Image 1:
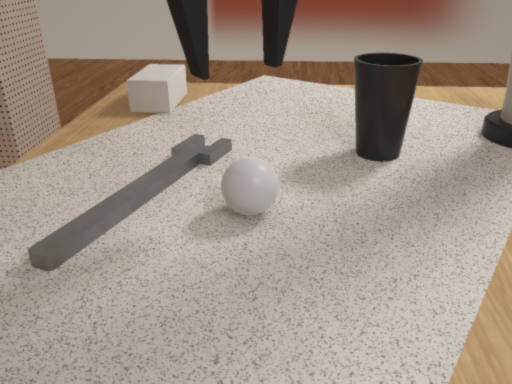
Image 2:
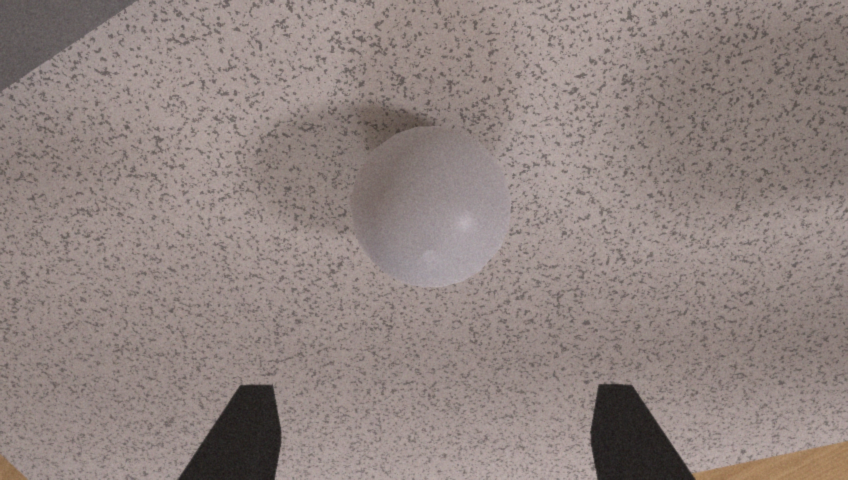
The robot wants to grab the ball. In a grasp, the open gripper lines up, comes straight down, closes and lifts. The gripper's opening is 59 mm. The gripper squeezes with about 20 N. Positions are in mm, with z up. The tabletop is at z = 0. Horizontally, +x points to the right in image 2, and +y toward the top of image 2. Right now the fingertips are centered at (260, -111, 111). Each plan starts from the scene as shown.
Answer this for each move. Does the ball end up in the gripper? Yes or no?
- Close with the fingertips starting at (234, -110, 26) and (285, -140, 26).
Yes
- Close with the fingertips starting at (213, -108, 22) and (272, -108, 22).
No
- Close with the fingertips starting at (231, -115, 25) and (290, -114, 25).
Yes
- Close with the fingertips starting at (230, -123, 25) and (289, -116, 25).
Yes
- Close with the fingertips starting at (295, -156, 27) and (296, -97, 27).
No
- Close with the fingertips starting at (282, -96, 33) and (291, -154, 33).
No
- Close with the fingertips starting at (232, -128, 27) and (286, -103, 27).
Yes
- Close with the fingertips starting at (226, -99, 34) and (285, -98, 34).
No
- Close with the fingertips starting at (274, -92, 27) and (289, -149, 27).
No
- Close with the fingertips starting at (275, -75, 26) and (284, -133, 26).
No
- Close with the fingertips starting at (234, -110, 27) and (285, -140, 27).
Yes
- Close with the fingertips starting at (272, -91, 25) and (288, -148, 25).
No
